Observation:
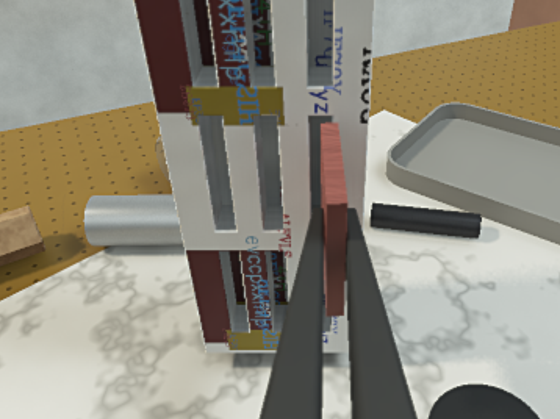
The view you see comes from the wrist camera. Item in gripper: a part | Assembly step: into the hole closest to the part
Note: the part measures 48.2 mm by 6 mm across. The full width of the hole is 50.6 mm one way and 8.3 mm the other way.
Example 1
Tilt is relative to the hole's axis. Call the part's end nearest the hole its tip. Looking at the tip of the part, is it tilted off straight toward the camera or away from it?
Toward

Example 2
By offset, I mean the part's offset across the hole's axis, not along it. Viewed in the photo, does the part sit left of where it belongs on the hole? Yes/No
No

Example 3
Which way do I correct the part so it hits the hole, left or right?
left

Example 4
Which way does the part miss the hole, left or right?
right

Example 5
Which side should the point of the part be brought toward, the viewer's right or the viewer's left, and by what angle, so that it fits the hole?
The viewer's right, 3°
